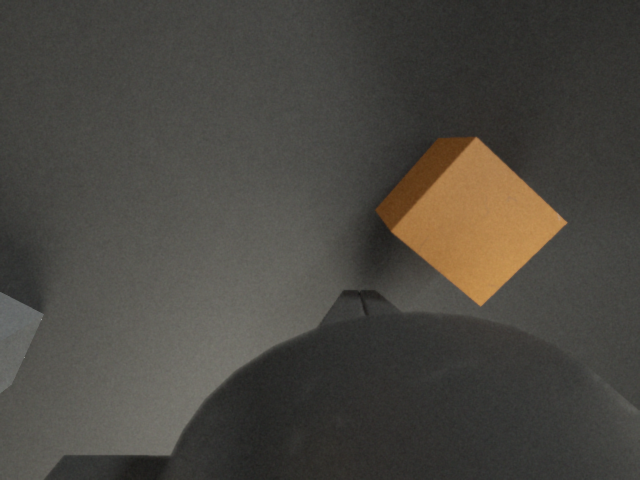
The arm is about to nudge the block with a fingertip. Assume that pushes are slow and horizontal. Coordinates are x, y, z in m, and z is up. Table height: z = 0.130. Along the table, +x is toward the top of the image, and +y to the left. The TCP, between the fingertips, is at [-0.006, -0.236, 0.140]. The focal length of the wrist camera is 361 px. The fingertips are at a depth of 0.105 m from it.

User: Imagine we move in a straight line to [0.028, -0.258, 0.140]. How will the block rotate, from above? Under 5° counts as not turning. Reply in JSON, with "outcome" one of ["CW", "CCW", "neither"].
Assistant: {"outcome": "CW"}

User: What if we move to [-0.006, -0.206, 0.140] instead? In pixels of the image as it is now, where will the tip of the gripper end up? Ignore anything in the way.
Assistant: [254, 315]
